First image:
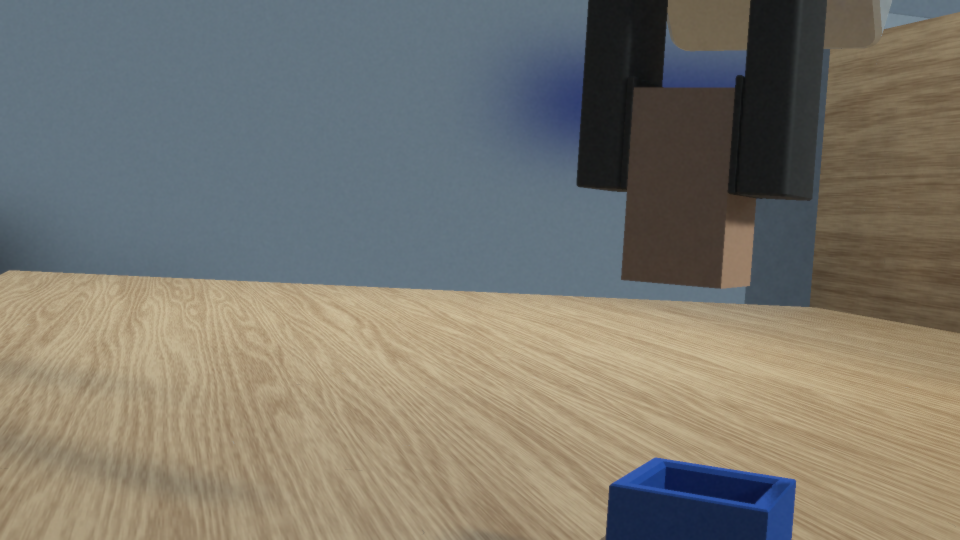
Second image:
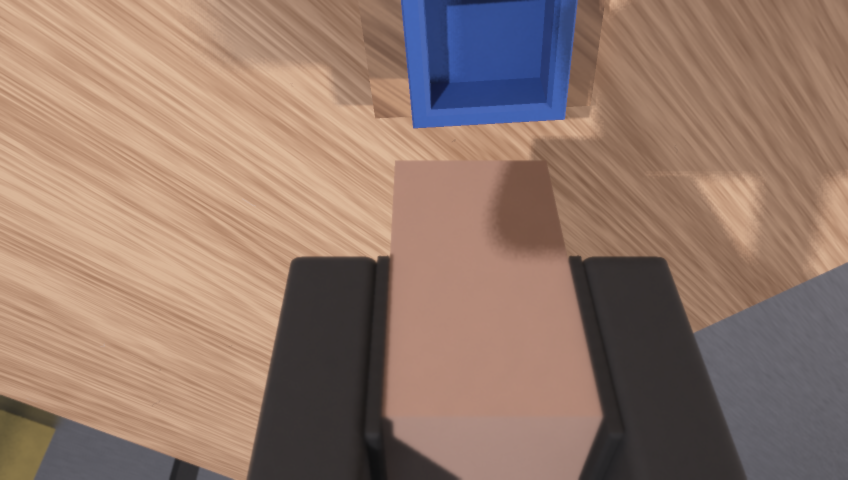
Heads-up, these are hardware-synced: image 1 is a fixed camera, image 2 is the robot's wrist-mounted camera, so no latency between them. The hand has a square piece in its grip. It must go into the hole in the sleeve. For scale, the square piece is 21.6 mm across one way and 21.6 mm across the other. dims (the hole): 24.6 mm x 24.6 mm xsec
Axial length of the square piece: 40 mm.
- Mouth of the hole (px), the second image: (489, 56)
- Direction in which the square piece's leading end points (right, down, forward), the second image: [0.00, -0.71, 0.71]
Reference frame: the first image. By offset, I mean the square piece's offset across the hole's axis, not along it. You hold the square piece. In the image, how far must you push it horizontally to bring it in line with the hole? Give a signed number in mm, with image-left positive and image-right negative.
-7 mm
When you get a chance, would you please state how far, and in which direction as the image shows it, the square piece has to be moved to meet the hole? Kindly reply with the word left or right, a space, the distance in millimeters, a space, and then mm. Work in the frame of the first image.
right 7 mm
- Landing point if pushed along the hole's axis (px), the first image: (671, 479)
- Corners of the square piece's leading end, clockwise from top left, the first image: (620, 280), (656, 277), (749, 285), (720, 288)
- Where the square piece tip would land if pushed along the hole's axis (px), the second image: (455, 72)
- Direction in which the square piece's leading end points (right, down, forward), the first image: [-0.06, 1.00, 0.05]
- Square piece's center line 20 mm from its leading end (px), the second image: (474, 318)
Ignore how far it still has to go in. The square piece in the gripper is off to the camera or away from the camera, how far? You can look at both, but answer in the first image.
To the camera, 1 mm.
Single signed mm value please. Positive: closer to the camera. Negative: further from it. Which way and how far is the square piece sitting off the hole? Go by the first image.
1
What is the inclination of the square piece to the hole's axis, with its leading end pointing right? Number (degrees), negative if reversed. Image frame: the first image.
0
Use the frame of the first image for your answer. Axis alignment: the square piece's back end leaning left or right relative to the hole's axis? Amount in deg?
0°
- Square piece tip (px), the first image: (686, 283)
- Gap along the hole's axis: 43 mm
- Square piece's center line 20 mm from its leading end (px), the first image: (693, 189)
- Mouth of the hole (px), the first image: (706, 481)
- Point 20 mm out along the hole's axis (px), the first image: (713, 389)
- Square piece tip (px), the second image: (467, 215)
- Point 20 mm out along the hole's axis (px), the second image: (497, 113)
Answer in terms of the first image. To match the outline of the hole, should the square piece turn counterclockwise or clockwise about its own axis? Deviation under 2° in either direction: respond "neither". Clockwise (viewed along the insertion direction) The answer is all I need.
Counterclockwise
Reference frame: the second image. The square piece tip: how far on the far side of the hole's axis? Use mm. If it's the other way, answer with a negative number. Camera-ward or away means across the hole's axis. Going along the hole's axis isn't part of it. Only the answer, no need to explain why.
3
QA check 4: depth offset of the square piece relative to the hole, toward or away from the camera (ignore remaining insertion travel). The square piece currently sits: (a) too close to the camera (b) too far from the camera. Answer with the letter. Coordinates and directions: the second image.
b
